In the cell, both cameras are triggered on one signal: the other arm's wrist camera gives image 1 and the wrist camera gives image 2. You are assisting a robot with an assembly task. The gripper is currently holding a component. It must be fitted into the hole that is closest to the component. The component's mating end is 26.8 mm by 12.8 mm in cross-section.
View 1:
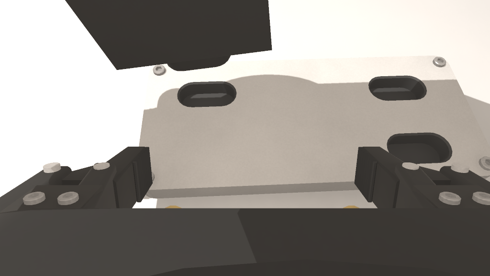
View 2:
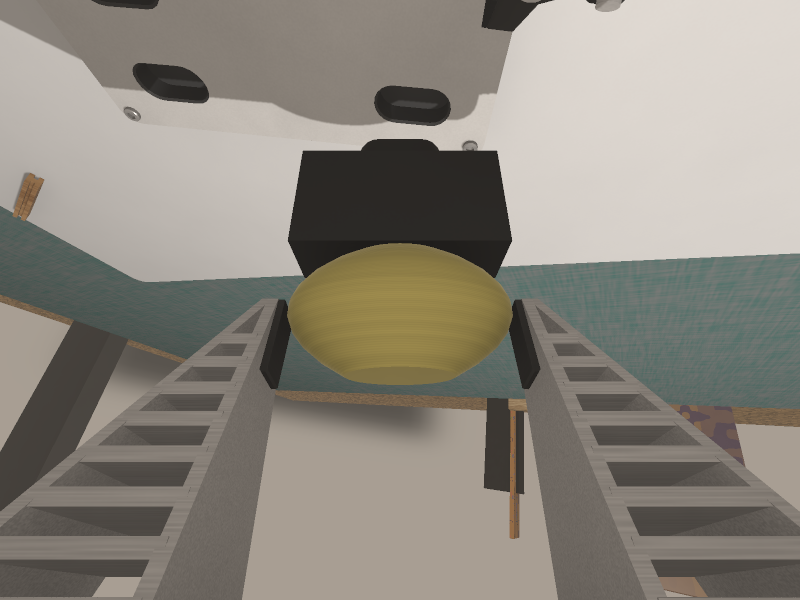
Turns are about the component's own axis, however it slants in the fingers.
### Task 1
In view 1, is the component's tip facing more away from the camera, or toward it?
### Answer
away
